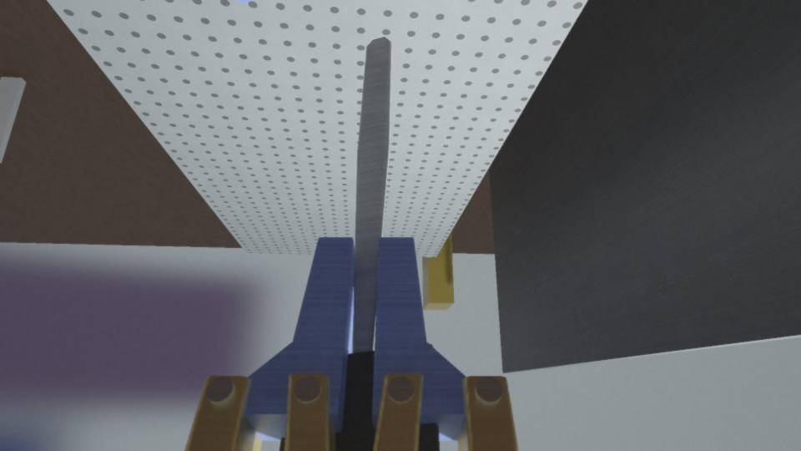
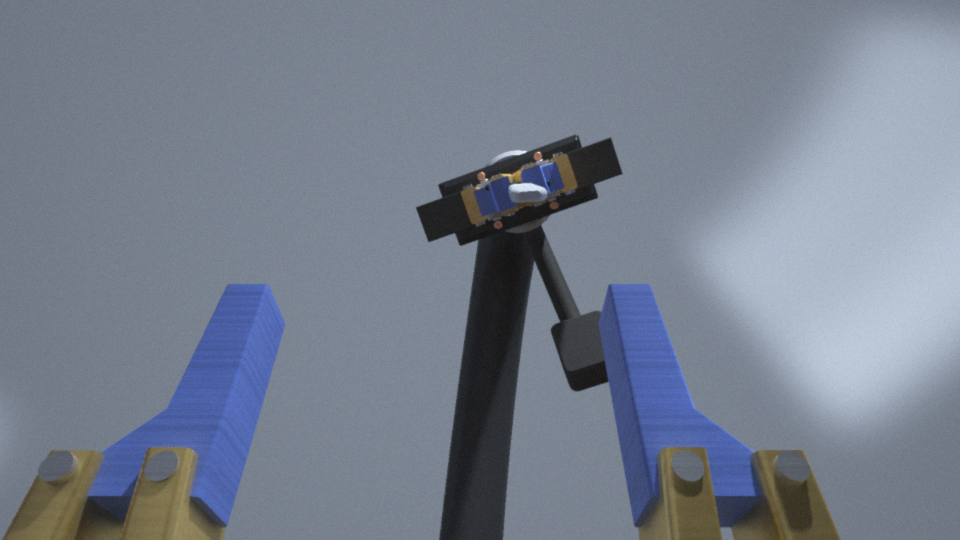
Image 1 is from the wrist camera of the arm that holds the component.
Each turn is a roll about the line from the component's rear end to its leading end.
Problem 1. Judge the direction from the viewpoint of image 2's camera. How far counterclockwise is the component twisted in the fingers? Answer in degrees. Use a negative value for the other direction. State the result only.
-15.5

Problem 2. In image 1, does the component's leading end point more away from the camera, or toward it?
away

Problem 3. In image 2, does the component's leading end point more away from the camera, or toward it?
toward
